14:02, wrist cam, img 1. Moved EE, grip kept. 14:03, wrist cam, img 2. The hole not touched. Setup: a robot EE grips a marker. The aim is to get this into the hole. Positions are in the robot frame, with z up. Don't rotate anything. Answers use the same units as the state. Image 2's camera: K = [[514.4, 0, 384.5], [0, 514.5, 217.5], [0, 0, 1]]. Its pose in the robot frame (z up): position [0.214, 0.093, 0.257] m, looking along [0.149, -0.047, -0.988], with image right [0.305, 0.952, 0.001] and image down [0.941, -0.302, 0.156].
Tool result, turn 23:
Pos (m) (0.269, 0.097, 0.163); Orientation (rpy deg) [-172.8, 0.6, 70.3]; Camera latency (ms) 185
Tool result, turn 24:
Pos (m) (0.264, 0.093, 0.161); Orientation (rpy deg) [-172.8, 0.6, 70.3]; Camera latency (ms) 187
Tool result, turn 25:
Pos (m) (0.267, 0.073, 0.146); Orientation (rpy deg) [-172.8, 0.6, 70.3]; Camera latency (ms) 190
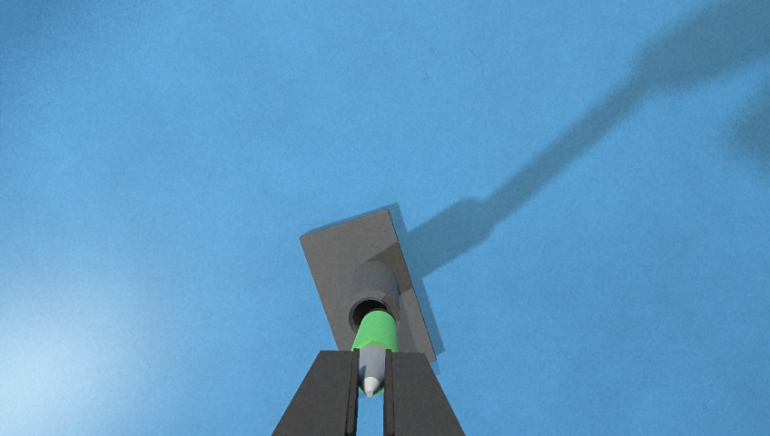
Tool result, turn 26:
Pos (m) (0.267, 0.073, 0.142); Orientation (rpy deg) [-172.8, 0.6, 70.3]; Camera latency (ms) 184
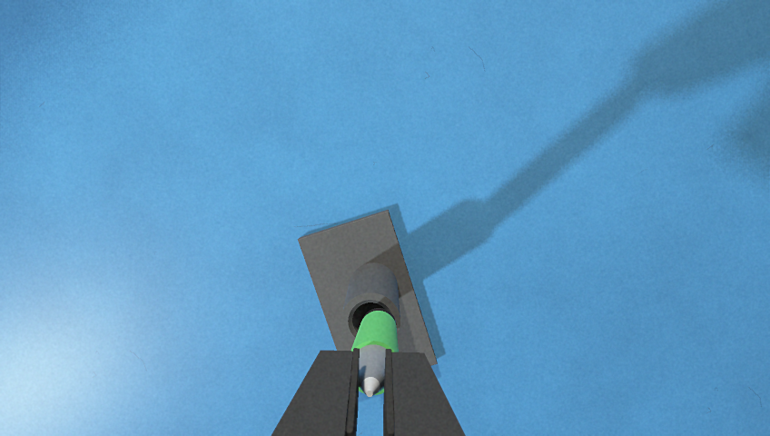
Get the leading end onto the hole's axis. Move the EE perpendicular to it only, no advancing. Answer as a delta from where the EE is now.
(-0.001, -0.003, 0.000)
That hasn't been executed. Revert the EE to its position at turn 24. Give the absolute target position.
(0.264, 0.093, 0.161)
